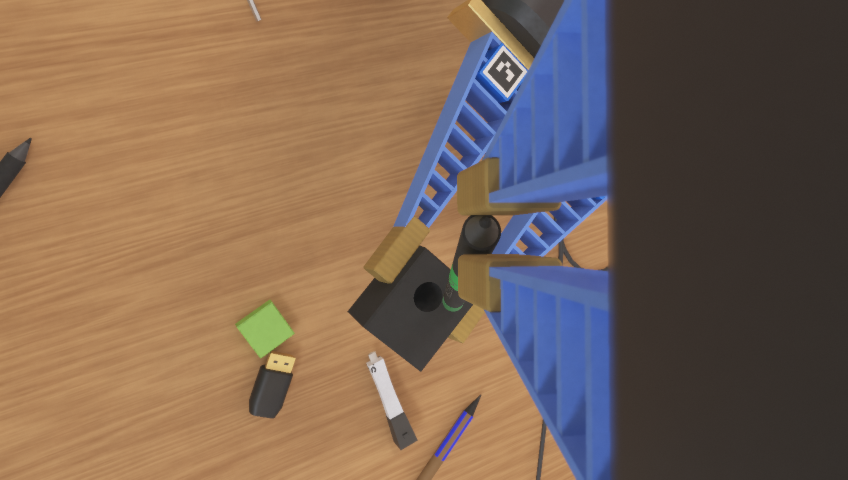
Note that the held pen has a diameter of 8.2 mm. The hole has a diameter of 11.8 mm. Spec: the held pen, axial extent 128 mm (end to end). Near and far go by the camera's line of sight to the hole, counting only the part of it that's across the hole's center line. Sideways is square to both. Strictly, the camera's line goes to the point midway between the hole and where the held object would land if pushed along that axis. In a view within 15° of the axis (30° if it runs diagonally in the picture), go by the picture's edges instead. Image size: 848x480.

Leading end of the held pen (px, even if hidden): (453, 301)
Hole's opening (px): (428, 297)
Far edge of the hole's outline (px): (440, 303)
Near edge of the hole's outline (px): (415, 290)
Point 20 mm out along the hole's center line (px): (447, 308)
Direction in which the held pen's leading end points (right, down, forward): [-0.01, 0.22, 0.97]
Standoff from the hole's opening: 5.1 mm
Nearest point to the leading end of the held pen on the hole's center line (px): (432, 299)
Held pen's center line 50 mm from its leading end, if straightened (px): (513, 334)
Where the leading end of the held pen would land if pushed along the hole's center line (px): (448, 298)
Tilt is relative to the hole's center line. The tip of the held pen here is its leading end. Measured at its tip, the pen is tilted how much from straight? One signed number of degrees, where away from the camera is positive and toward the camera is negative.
+26°
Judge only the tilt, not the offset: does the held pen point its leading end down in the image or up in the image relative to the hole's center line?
Down
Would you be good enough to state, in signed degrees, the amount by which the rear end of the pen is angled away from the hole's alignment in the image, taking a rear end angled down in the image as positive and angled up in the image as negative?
-7°
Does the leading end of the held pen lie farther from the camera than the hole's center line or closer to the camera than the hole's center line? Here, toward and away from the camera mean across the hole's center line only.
Farther
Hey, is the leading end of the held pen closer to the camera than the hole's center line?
No
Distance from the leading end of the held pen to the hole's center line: 8.3 mm
